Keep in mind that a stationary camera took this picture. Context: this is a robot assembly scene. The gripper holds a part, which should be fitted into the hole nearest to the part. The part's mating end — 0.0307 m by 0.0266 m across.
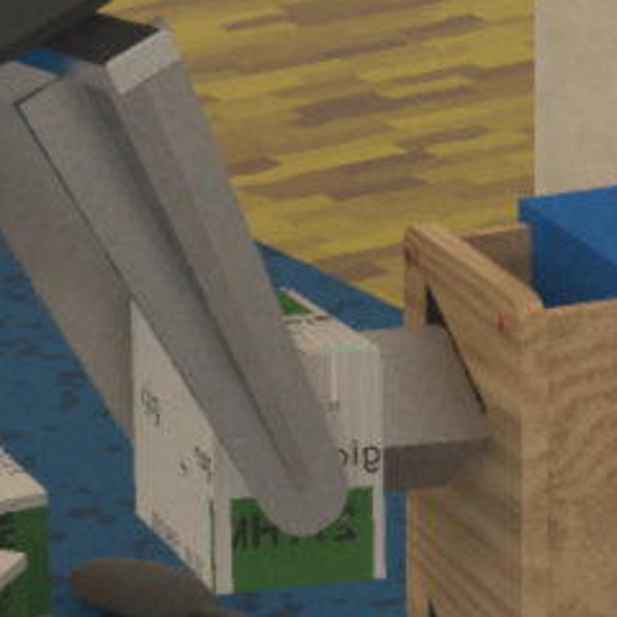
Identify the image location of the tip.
(461, 416)
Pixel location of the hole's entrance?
(446, 377)
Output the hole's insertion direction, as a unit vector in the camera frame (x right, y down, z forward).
[0.94, -0.11, 0.34]
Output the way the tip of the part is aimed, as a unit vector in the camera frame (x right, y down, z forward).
[0.96, -0.05, 0.26]
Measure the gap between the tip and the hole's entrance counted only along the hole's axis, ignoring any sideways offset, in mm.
1.9 mm
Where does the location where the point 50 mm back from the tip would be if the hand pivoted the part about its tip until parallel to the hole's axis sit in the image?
(204, 456)
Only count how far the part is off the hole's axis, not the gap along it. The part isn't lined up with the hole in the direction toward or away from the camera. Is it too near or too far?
Too near
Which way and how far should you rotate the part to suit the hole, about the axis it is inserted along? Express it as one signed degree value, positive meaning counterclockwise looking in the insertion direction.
-7.6°
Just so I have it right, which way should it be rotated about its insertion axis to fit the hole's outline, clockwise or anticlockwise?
Clockwise
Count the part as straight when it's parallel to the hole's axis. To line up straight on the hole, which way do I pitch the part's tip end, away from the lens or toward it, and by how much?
Away from the lens, 3.9°
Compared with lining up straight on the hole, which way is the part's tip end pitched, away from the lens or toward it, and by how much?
Toward the lens, 3.9°
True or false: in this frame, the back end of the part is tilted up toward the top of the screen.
True
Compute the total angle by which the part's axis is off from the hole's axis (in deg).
5.5°
